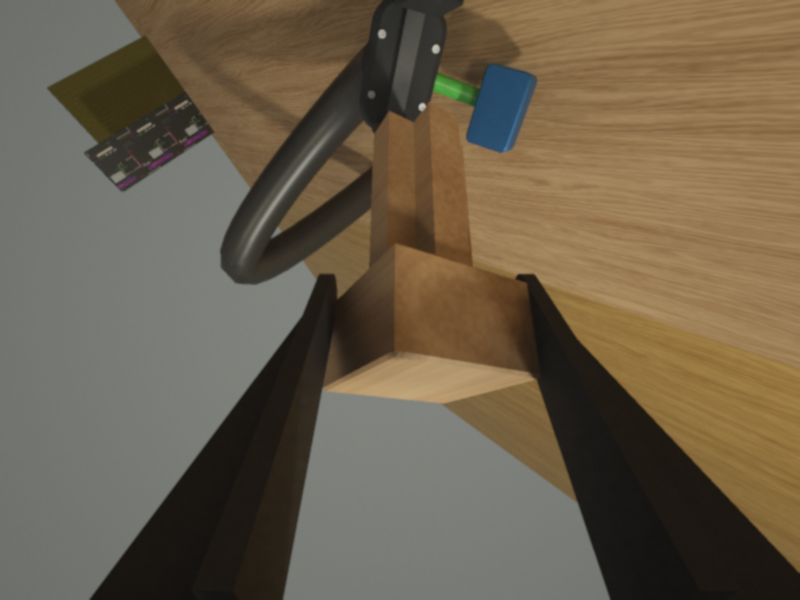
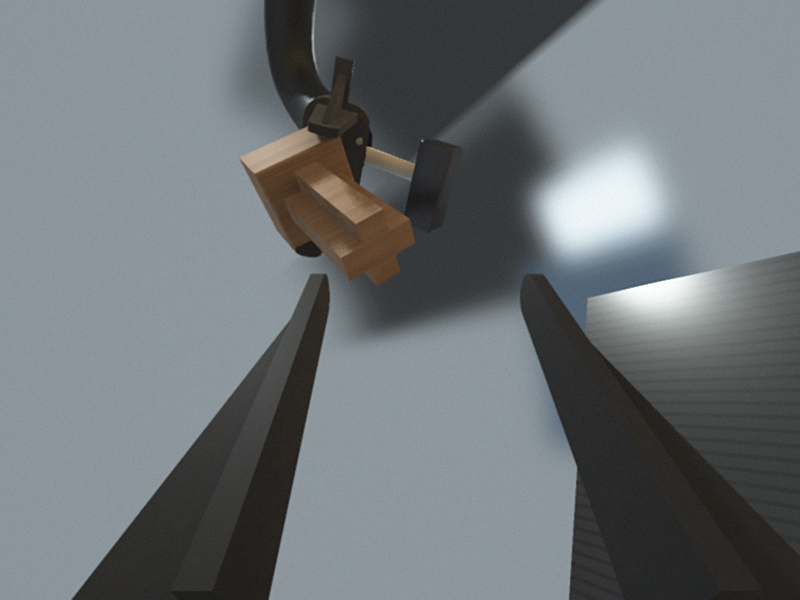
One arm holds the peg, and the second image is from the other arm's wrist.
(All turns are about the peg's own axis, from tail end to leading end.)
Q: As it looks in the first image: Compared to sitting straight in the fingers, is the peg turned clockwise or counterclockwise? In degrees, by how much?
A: 30 degrees clockwise
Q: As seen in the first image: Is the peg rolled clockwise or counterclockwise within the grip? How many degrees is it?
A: 30 degrees clockwise
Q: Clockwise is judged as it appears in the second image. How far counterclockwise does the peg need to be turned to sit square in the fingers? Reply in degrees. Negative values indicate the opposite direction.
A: -30
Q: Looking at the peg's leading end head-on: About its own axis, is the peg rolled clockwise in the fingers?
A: no
